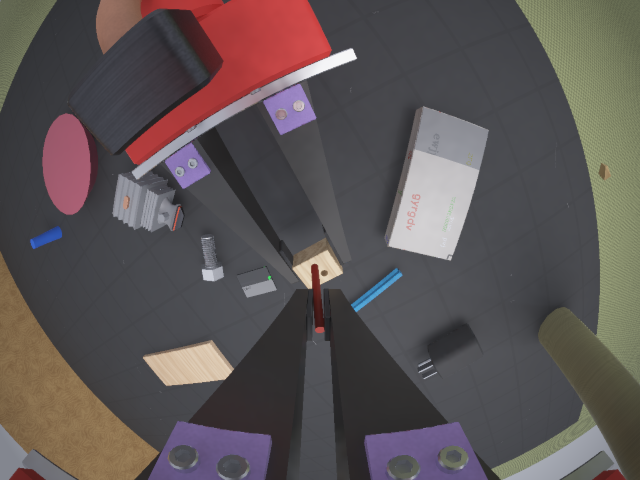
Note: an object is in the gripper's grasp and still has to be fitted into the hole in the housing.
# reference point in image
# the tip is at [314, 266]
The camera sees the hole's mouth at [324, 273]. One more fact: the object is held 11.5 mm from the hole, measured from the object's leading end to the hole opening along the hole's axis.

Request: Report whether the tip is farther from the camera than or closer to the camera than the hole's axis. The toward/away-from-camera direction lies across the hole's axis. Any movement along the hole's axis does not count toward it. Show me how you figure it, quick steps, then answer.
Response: Tip at [314, 266], hole at [324, 273]
Gap along the axis ≈ 11.5 mm
Pushed straight in, it lands at [314, 255]
Its miss has a component of 17.6 px closer to the camera
Scale that way ≈ 1.41 px/mm
Offset = 17.6 / 1.41 = 12.5 mm
Final answer: Closer
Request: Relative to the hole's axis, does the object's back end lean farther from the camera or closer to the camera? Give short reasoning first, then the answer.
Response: Tip at [314, 266]
30 mm back along its center line: [317, 305]
If it were straight, that would be at [314, 302]
The difference has a component of 3.7 px farther from the camera
At about 1.63 px/mm, that's 3.7 / 1.63 = 2.3 mm
Its back end leans asin(2.3 / 30) = 4° that way, so its tip points closer to the camera
Final answer: Farther
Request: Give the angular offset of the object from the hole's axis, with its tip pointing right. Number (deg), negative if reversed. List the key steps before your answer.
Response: Tip at [314, 266]
30 mm back along its center line: [317, 305]
If it were straight, that would be at [314, 302]
The difference has a component of 3.1 px right
At about 2.18 px/mm, that's 3.1 / 2.18 = 1.4 mm
Its back end leans asin(1.4 / 30) = 3° that way, so its tip points left
Final answer: -3
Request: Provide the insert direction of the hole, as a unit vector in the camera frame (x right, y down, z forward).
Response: [-0.02, -0.46, 0.89]
